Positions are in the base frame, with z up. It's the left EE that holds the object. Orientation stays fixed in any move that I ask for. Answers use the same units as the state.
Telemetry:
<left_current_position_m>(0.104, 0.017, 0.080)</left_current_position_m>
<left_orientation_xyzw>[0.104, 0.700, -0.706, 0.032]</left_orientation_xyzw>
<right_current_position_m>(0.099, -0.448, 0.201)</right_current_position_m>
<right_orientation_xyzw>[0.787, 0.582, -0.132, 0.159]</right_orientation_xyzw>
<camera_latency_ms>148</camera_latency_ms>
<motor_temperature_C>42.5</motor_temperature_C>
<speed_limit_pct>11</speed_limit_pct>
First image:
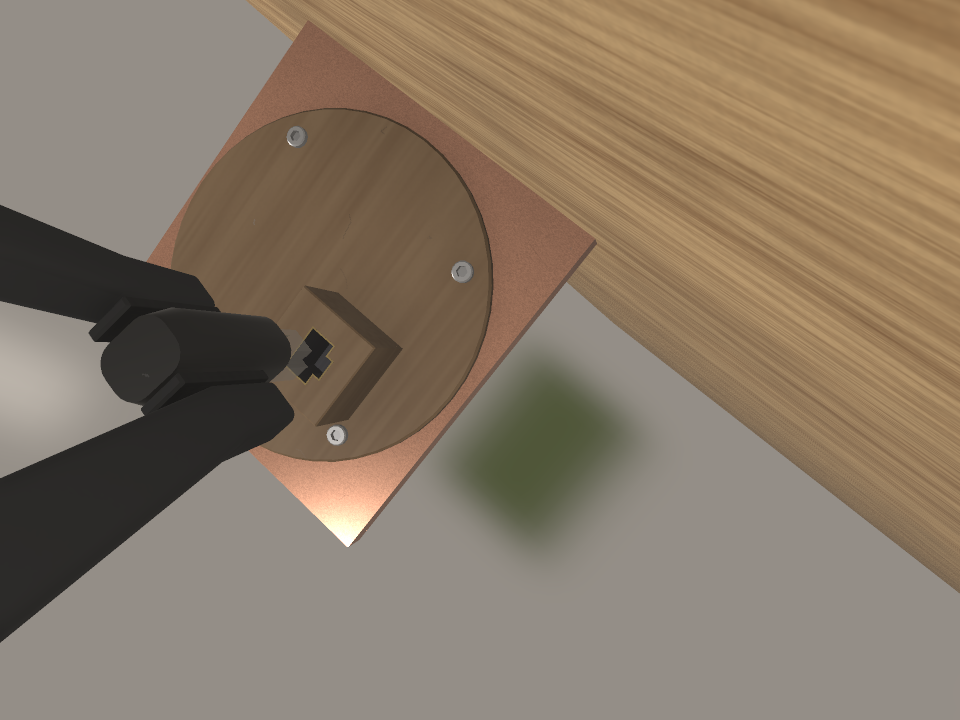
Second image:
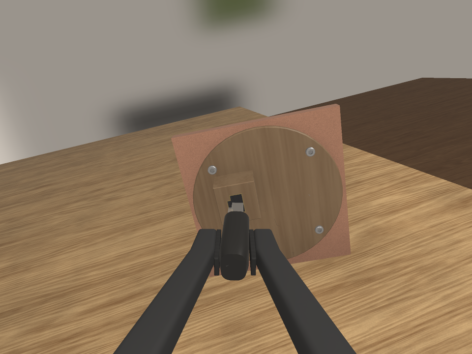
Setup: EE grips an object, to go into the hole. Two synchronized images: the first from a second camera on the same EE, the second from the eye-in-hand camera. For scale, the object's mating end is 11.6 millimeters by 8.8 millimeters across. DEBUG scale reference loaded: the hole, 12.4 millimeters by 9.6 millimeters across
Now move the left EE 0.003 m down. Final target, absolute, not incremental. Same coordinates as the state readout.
(0.104, 0.017, 0.077)
